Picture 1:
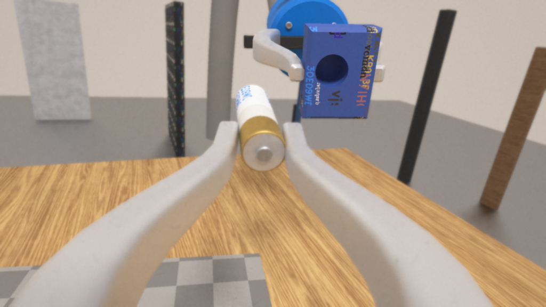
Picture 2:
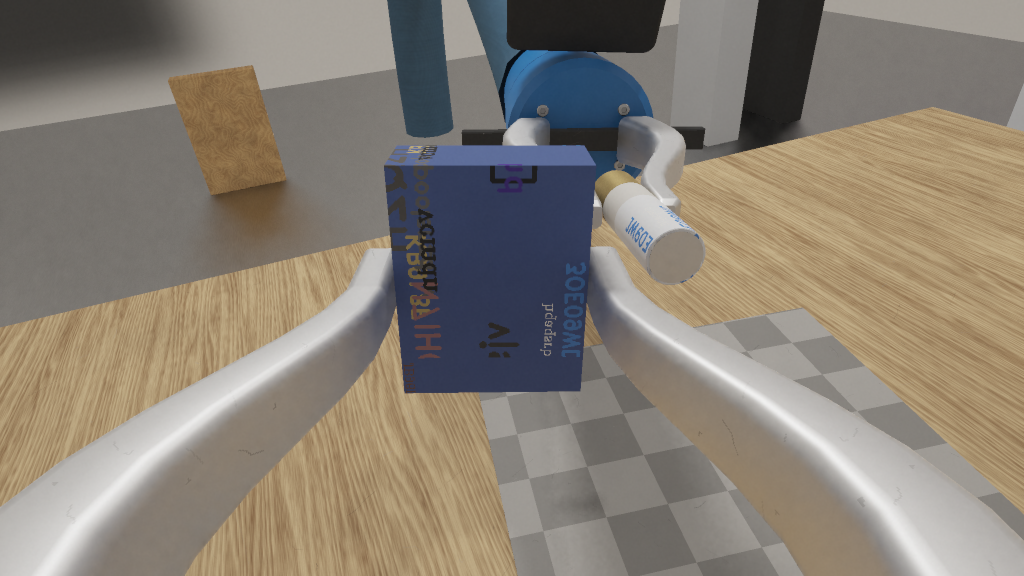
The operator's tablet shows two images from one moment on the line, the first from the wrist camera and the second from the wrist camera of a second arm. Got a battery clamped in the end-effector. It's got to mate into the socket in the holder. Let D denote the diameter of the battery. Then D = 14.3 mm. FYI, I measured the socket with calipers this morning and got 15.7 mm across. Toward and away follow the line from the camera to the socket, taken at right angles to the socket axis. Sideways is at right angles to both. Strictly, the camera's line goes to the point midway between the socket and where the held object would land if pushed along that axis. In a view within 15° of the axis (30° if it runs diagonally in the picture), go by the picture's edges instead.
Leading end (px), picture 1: [251, 100]
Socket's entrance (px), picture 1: [331, 71]
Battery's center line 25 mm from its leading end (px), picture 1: [256, 121]
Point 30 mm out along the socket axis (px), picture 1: [346, 89]
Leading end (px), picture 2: [676, 257]
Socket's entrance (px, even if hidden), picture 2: [514, 241]
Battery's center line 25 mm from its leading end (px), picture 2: [640, 220]
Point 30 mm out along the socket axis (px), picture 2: [510, 195]
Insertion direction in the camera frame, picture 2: [0.03, 0.44, -0.90]
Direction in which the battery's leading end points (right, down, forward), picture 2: [0.13, 0.44, -0.89]
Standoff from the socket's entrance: 14.2 mm
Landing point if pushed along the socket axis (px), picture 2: [695, 285]
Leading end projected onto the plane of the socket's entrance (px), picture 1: [252, 91]

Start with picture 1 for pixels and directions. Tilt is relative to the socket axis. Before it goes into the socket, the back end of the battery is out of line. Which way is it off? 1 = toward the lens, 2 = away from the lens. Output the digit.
2

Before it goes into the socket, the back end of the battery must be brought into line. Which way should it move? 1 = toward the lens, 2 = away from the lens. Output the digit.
1

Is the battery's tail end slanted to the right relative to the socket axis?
Yes

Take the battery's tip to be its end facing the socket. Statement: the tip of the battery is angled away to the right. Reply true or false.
false

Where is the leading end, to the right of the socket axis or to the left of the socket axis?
Left

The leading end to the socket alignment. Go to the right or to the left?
Right

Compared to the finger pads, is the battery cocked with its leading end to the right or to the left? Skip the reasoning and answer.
Left

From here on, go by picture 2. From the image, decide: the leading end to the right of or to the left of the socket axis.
Right
